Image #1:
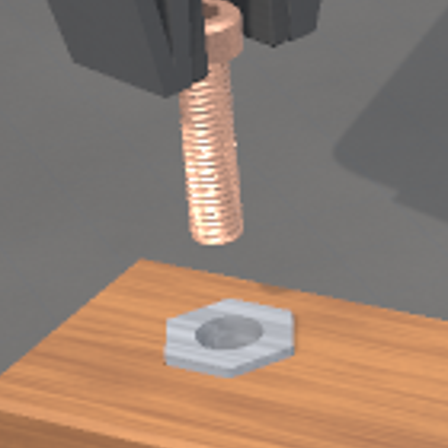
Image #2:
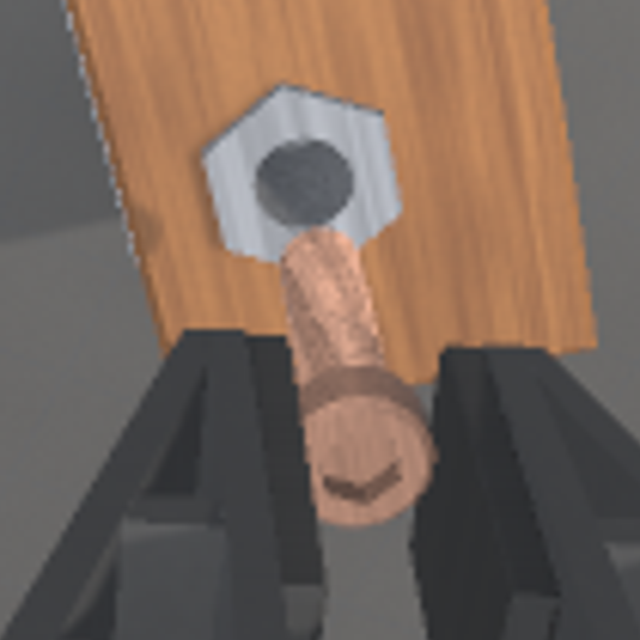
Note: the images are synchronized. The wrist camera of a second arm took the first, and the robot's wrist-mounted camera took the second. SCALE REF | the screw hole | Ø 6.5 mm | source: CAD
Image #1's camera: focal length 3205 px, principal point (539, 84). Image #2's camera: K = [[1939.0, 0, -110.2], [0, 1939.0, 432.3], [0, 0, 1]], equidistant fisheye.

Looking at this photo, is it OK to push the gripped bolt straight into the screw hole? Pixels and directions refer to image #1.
Yes. It's lined up and straight, so push it straight in.
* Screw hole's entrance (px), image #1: (229, 333)
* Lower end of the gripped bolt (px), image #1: (217, 233)
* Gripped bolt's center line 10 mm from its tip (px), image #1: (208, 138)
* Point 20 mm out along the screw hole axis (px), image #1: (212, 145)
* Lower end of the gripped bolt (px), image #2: (319, 263)
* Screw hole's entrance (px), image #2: (304, 184)
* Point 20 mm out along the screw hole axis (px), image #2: (335, 332)
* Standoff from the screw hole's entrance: 11 mm
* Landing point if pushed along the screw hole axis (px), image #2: (303, 189)
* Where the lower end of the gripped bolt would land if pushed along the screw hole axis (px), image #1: (226, 331)
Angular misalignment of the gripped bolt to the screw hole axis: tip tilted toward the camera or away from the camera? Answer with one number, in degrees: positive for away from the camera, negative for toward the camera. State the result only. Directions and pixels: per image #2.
0
